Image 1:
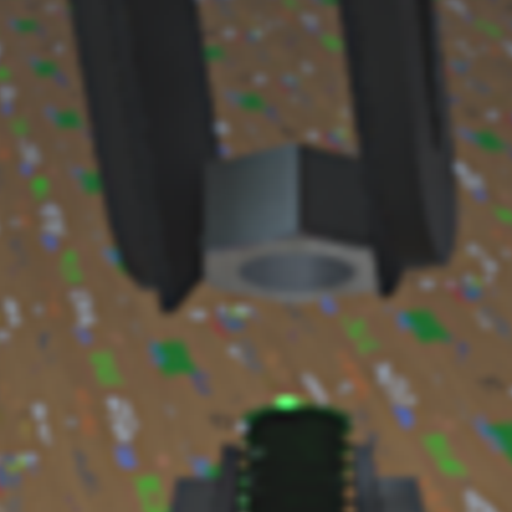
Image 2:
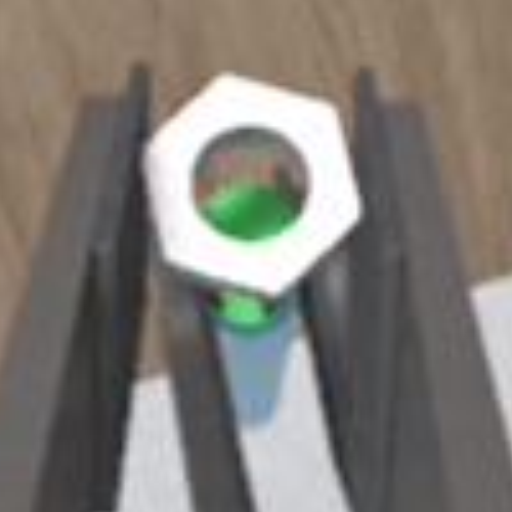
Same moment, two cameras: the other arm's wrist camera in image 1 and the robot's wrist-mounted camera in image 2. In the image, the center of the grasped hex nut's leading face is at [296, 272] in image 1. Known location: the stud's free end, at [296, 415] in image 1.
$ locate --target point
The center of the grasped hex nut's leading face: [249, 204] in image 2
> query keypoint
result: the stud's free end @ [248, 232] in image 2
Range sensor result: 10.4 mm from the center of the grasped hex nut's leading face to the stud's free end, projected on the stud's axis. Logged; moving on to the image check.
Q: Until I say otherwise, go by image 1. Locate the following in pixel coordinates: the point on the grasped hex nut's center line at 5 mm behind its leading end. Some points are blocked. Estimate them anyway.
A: [296, 206]
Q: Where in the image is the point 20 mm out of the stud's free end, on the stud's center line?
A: [296, 146]
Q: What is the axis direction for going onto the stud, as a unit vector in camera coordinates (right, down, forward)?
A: [0.00, 0.92, -0.38]
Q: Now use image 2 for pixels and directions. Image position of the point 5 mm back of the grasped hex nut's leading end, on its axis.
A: [249, 188]
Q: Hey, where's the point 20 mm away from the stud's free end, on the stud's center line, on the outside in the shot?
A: [250, 173]
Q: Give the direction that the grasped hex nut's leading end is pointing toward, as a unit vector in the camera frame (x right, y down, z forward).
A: [0.03, 0.41, 0.91]
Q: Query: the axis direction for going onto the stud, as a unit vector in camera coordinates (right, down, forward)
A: [0.03, 0.41, 0.91]
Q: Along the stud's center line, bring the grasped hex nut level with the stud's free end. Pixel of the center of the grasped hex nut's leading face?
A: [248, 232]
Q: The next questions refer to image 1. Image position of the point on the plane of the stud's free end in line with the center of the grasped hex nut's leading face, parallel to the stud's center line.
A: [296, 415]
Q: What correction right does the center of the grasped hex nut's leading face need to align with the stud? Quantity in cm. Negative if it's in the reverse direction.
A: 0.00
